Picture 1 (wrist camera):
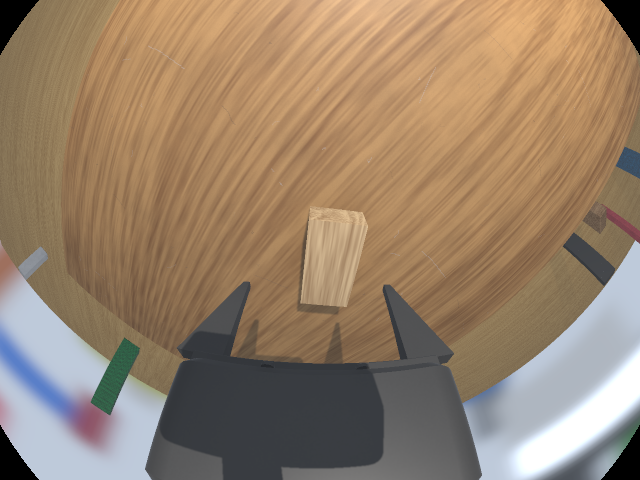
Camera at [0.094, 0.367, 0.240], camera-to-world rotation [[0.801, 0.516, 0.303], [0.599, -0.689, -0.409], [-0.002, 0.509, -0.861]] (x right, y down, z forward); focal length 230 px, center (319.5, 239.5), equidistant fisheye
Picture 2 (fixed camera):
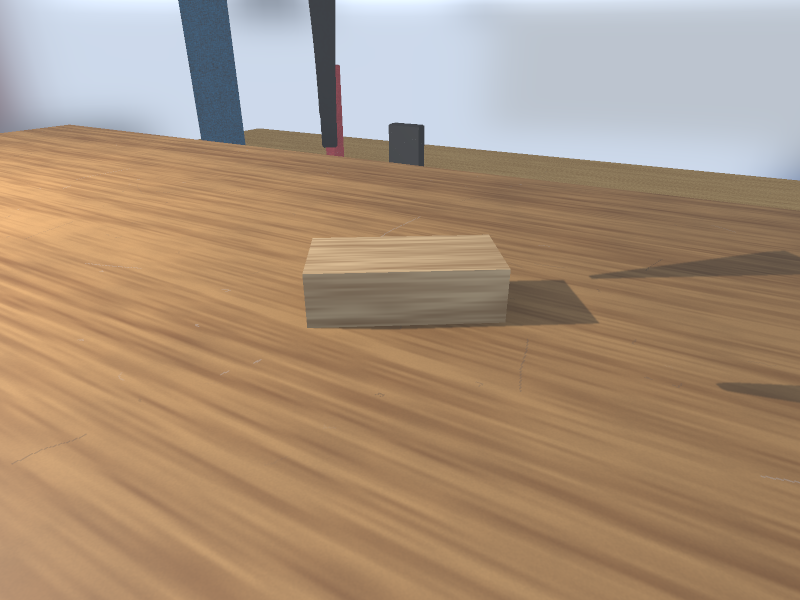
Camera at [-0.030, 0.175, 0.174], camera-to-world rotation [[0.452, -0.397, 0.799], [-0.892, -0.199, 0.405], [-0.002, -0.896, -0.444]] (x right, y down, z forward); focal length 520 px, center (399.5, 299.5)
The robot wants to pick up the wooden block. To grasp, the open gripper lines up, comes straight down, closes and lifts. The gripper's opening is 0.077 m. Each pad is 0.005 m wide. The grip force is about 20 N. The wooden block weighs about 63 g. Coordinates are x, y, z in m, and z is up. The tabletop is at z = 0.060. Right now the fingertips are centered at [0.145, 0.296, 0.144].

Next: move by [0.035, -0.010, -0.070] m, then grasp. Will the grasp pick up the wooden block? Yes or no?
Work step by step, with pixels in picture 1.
Open fingertips: [299, 257] and [384, 258]
Their height above the table: 0.013 m
Way in: clear.
The fingers overlap it by 0.013 m from their tips.
Width at the pads: 0.045 m
Once gripped, the pads press on it about 5° from head-on.
Weight: about 63 g
Center of mass: [330, 260], 0.004 m horizontally from the middle of where it's gripped
The pads can hold that.
Answer: Yes

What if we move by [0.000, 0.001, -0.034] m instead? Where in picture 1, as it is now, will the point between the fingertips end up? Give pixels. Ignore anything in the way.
[317, 252]

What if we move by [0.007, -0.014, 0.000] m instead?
[312, 305]

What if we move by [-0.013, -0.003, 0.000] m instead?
[293, 279]

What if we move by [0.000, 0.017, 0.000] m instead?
[335, 267]
